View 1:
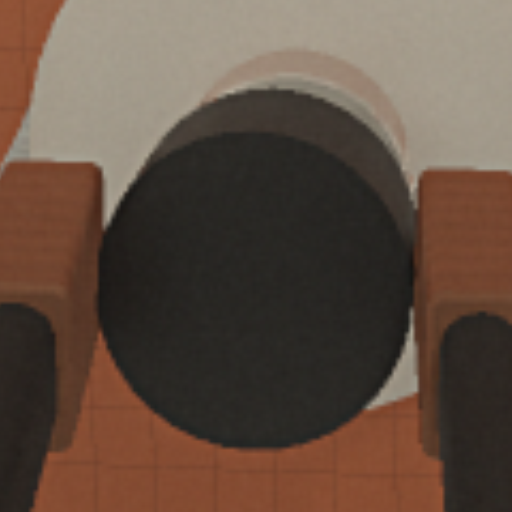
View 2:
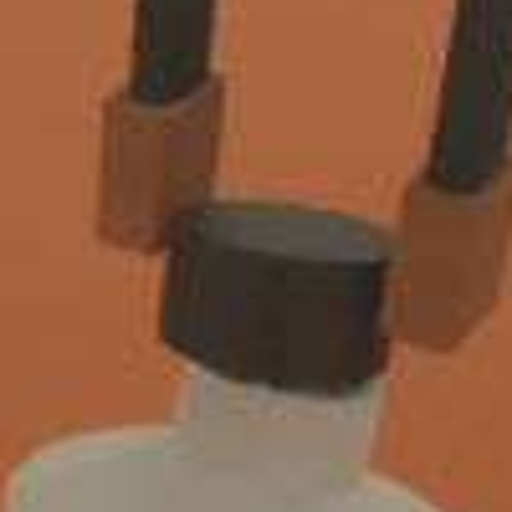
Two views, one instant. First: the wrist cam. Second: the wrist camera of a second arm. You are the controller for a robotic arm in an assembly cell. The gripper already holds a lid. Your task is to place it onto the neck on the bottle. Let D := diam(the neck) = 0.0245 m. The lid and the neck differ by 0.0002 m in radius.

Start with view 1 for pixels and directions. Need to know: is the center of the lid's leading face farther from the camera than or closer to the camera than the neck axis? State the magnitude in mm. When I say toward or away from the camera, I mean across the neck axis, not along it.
3 mm farther
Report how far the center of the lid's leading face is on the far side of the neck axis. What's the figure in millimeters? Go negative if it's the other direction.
3
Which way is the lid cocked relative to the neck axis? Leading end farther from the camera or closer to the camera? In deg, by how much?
2° closer
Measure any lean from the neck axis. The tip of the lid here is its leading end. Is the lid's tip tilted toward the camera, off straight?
Yes.
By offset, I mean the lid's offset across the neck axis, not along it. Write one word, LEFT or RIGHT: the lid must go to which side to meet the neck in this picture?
RIGHT
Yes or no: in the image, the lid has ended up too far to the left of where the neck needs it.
Yes
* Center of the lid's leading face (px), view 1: (272, 232)
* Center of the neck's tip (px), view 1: (288, 197)
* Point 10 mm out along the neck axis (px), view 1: (282, 229)
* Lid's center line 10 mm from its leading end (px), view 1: (259, 270)
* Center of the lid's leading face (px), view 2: (271, 347)
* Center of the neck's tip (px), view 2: (286, 364)
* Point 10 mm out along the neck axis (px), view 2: (303, 286)
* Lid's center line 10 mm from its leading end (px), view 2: (283, 268)
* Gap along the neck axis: 2 mm
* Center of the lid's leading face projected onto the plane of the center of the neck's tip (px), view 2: (267, 365)
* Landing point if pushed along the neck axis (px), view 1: (274, 224)
